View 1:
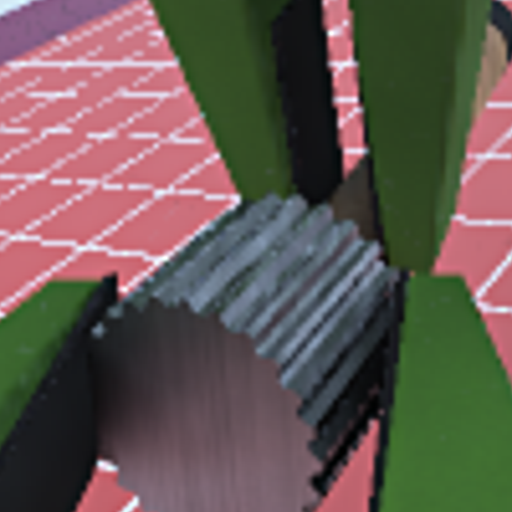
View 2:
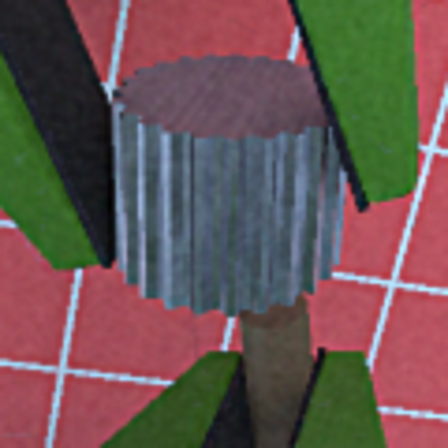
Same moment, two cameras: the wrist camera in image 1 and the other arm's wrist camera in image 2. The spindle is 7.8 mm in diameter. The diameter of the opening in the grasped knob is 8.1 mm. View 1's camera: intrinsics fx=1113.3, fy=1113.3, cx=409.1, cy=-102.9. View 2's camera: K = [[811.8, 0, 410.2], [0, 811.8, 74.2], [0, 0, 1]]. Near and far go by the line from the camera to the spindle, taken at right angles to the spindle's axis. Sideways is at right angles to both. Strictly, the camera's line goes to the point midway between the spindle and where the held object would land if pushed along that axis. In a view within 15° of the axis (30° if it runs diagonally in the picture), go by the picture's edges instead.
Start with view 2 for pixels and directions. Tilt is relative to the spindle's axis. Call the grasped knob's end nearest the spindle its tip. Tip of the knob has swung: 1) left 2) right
1
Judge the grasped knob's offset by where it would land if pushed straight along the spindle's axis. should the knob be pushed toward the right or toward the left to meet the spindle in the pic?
toward the right
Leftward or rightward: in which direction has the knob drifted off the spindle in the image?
Leftward
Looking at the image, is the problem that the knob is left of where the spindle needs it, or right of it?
It's left of it.
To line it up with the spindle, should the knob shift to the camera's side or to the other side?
the other side
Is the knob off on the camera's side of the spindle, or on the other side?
the camera's side
